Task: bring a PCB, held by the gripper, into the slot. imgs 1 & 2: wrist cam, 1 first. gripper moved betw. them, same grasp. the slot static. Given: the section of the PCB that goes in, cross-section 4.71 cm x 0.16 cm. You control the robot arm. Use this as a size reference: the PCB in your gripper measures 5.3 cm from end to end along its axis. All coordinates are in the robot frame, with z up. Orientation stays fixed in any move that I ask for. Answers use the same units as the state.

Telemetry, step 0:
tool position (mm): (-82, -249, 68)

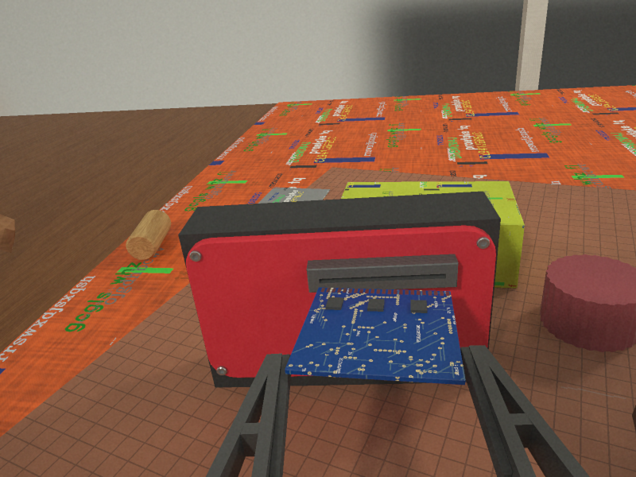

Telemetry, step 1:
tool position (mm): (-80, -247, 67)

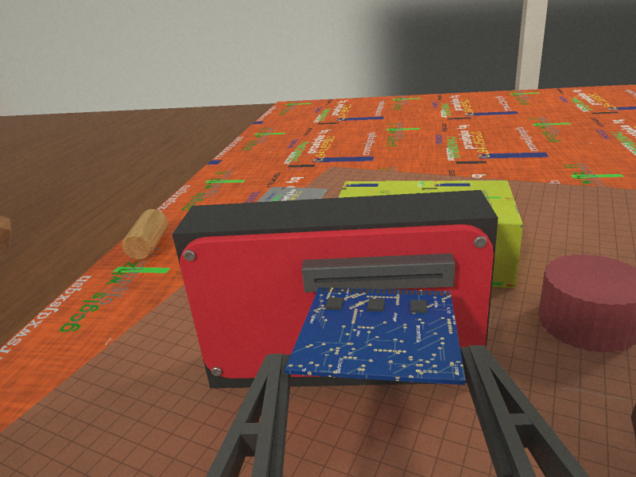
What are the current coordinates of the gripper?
(-80, -247, 67)
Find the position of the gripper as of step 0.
(-82, -249, 68)
